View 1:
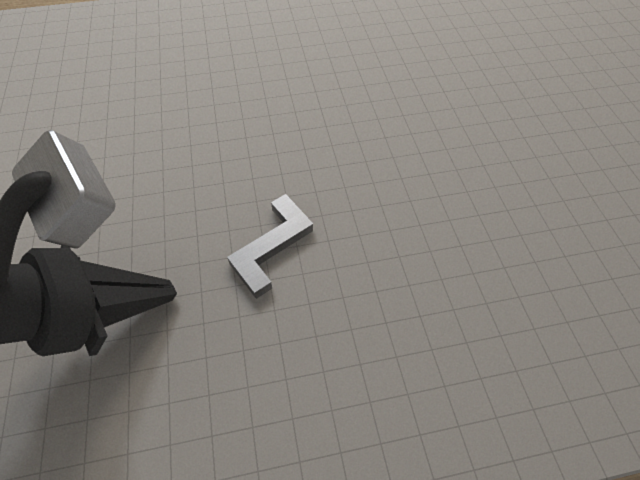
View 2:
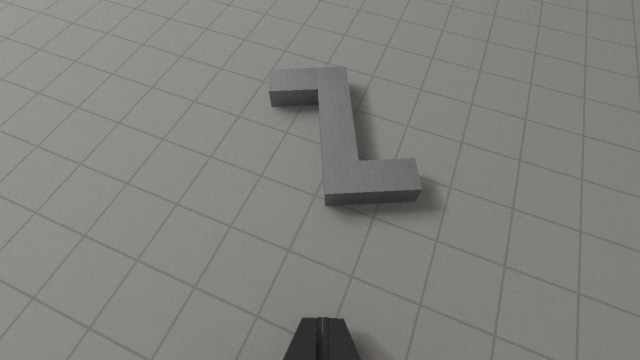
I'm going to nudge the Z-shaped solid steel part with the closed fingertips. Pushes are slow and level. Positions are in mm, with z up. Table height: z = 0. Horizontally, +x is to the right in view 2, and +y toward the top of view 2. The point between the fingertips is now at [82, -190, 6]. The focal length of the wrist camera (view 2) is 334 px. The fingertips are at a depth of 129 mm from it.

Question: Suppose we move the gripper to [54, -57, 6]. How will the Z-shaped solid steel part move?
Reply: It slides, and turns clockwise by about 10° (seen from above).
